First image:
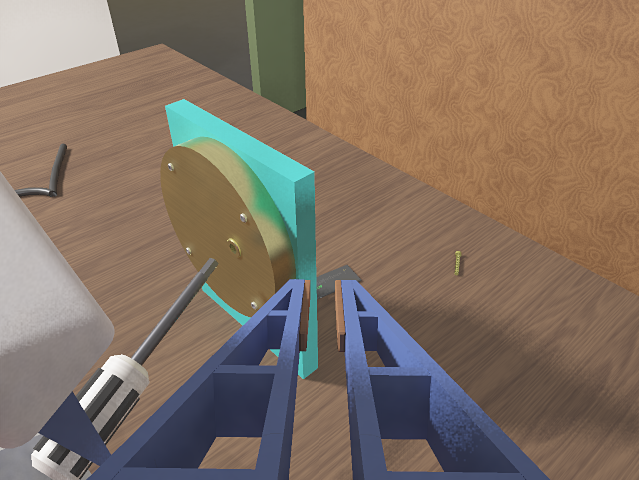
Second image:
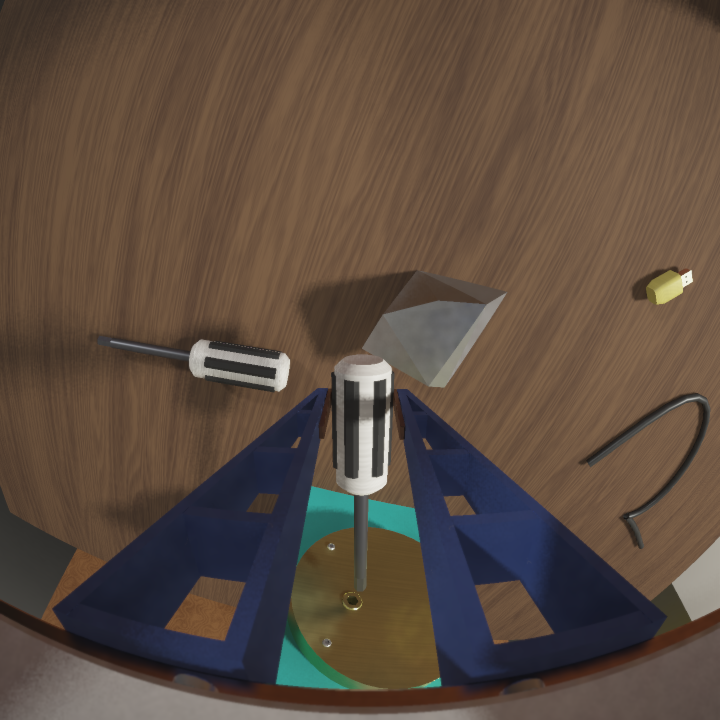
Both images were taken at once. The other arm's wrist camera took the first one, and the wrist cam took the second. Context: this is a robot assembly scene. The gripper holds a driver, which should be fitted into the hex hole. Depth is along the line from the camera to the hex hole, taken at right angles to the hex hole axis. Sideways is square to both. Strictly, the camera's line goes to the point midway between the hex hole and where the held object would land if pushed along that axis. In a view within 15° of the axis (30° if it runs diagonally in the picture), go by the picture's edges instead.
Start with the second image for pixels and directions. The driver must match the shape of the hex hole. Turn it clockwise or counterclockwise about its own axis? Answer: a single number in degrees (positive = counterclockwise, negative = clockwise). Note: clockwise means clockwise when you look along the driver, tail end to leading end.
3.1
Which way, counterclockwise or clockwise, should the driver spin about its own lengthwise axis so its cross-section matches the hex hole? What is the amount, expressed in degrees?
3.1 degrees counterclockwise
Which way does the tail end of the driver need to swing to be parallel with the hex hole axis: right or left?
Right
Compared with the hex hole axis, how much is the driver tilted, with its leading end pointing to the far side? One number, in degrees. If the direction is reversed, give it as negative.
-2.0
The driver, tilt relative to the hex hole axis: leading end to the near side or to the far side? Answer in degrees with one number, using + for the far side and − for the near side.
-2.0
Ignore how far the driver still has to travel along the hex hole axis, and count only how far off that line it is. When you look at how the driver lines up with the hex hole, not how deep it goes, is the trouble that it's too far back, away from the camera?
Yes
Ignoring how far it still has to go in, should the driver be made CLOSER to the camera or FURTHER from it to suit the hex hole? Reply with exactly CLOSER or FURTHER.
CLOSER
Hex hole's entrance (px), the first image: (232, 248)
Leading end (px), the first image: (213, 261)
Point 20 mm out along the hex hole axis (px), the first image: (200, 266)
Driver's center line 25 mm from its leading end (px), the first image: (184, 299)
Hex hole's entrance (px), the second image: (352, 600)
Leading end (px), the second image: (360, 588)
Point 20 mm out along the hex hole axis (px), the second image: (365, 582)
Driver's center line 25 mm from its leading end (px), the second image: (360, 552)
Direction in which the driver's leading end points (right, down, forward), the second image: [-0.01, 0.97, 0.26]
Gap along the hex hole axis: 12.1 mm
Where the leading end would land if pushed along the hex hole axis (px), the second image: (352, 598)
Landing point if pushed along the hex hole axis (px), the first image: (232, 250)
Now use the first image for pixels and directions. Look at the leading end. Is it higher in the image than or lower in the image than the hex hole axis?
Lower
